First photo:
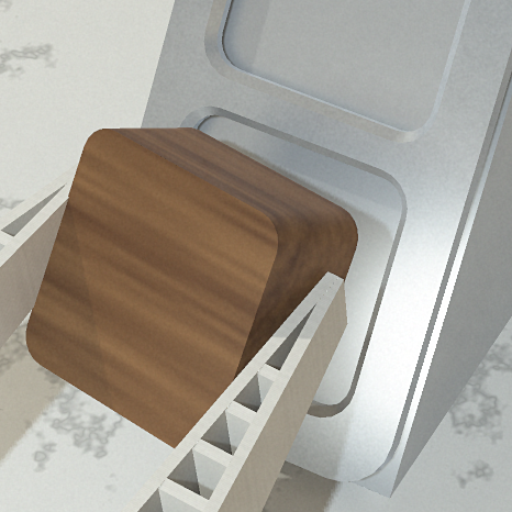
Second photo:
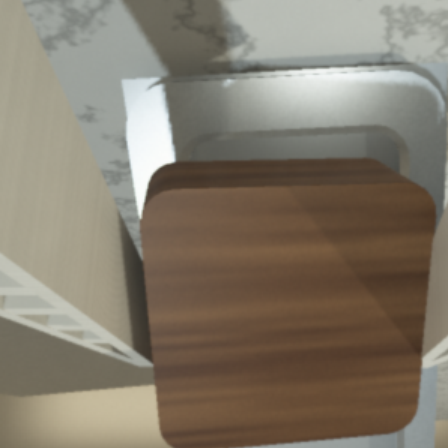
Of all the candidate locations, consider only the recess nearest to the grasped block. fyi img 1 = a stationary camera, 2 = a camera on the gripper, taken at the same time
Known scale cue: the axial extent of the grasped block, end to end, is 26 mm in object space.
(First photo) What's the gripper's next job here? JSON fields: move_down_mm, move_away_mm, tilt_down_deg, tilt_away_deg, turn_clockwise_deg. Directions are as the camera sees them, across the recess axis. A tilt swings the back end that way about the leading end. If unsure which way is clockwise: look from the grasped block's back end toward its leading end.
{"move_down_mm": -2.4, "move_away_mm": 3.8, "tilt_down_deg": 6, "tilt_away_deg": -9, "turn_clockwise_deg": -4}
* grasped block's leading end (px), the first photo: (230, 283)
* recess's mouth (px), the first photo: (265, 261)
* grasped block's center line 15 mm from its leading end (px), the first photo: (183, 287)
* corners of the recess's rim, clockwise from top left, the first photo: (193, 107), (405, 188), (338, 417), (132, 330)
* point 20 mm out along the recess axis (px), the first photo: (222, 273)
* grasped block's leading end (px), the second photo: (274, 278)
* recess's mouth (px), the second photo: (297, 242)
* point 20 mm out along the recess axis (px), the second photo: (295, 269)
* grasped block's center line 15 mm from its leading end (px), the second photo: (284, 303)
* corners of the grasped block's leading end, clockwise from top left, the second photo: (143, 162), (393, 157), (379, 372), (164, 388)
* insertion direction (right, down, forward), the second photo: [0.02, -0.42, 0.91]
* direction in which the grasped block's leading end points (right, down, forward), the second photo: [-0.17, -0.41, 0.90]
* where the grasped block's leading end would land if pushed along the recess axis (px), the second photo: (280, 244)
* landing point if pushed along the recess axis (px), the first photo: (284, 268)
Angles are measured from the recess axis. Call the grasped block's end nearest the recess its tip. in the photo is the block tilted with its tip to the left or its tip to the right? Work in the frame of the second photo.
left
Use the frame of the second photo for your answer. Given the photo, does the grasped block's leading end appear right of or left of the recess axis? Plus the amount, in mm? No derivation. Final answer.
left, 4 mm
